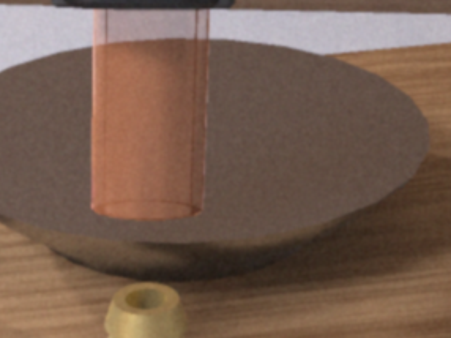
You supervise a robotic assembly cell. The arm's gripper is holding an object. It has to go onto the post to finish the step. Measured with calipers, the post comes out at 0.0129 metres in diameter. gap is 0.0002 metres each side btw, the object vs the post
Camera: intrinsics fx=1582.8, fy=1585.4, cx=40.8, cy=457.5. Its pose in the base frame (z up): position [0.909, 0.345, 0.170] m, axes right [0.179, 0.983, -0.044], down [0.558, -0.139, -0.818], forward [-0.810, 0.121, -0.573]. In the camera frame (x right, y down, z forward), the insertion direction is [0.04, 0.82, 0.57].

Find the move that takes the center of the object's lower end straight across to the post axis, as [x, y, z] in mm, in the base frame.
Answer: [5.1, -1.5, 0.0]

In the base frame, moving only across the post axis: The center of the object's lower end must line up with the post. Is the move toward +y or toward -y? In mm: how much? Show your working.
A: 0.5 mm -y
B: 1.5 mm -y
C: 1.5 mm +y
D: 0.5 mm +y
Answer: Move to the right ≈ -0.3 mm, along [0.23, 0.97, 0.00]
Move away from the viewer ≈ -5.3 mm, along [-0.97, 0.23, 0.00]
y: -0.3 × 0.97 + -5.3 × 0.23 = -1.5 mm
Answer: B

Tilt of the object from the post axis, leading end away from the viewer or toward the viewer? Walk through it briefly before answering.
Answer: If it were straight, the object would be seen about 64° from end-on
It's seen about 79° from end-on
Its back end leans 79 - 64 = 15° away from the viewer, so its leading end points toward the viewer
Answer: Toward

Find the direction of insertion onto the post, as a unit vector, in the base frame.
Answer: [0.00, 0.00, -1.00]

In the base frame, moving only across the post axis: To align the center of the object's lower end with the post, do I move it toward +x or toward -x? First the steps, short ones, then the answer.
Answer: Move to the right ≈ -0.3 mm, along [0.23, 0.97, 0.00]
Move away from the viewer ≈ -5.3 mm, along [-0.97, 0.23, 0.00]
x: -0.3 × 0.23 + -5.3 × -0.97 = 5.1 mm
Answer: +x

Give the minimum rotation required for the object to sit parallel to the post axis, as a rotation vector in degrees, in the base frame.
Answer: [5, 14, 0]

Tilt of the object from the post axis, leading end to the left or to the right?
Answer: Left

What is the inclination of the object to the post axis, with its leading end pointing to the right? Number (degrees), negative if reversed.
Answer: -2

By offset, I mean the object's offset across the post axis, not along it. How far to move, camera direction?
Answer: 5.3 mm toward the camera.

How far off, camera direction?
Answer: 5.3 mm too far from the camera.

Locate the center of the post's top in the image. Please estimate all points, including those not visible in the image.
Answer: [146, 298]

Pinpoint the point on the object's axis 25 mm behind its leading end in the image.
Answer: [151, 38]

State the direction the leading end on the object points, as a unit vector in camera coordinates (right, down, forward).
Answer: [0.00, 0.94, 0.34]

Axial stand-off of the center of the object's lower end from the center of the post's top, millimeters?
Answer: 12.4 mm

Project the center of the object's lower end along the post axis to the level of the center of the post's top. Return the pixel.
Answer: [147, 282]
